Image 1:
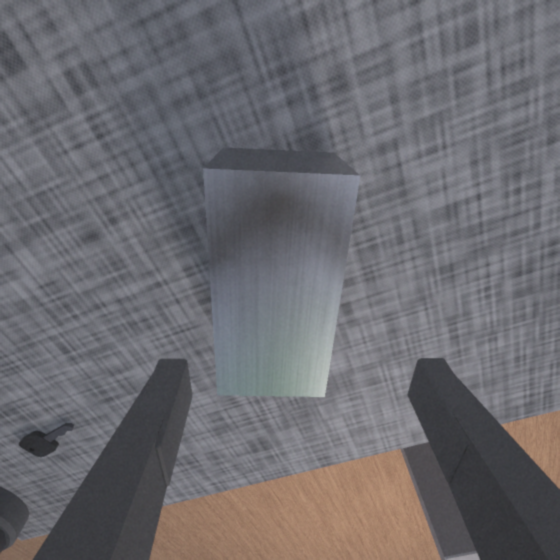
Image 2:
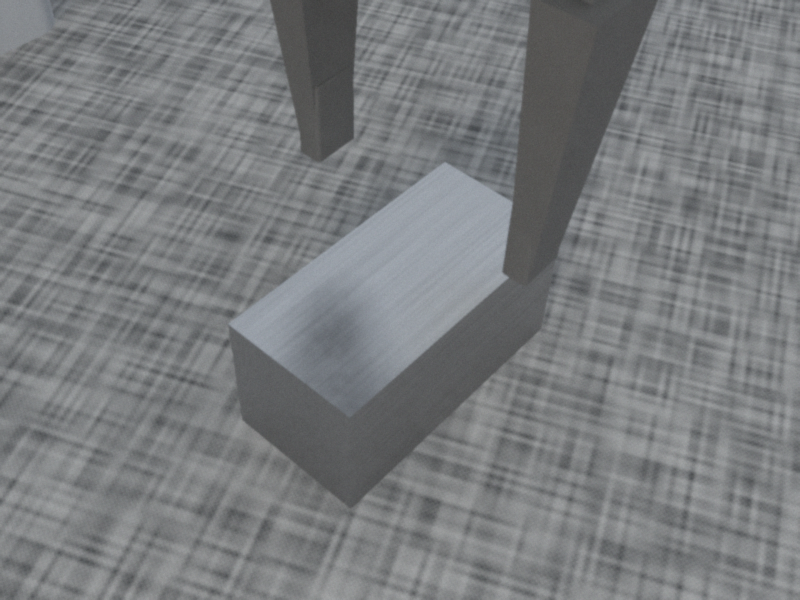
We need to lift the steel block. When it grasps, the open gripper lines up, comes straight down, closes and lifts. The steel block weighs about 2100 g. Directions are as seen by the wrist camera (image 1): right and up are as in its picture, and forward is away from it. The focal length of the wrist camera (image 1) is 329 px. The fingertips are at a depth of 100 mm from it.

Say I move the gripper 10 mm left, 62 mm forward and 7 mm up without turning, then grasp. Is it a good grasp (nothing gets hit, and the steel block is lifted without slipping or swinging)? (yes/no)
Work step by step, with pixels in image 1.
Open fingertips: (204, 325) and (340, 325)
Their height above the table: 31 mm
Way in: clear.
The fingers overlap it by 20 mm from their tips.
Width at the pads: 51 mm
Once gripped, the pads press on it head-on.
Weight: about 2100 g
Center of mass: (275, 275), 25 mm horizontally from the middle of where it's gripped
That's more twist than the pads can resist.
Answer: no
